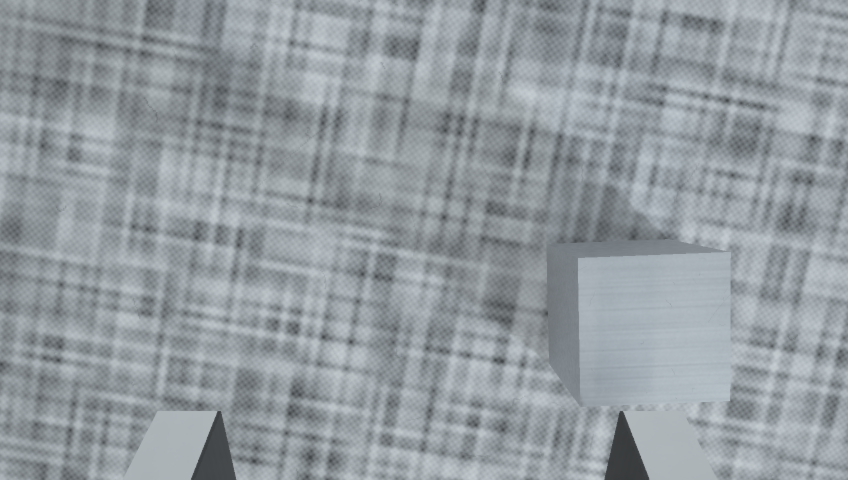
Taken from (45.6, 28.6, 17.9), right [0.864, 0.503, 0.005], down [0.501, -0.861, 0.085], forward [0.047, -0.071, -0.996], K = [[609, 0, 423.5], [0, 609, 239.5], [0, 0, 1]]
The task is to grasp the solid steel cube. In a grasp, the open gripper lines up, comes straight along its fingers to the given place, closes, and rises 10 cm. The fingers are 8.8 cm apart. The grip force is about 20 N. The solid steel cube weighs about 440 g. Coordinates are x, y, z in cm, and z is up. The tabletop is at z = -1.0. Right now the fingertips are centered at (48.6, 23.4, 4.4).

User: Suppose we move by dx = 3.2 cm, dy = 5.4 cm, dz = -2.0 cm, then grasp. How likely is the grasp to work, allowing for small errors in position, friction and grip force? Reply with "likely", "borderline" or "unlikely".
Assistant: likely

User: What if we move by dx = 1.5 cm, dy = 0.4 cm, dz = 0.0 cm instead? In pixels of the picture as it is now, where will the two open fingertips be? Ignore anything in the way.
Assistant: (297, 462) and (677, 462)

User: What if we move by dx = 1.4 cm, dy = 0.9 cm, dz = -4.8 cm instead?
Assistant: (332, 377) and (617, 377)

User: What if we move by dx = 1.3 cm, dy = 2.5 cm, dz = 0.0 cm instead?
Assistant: (331, 382) and (716, 383)
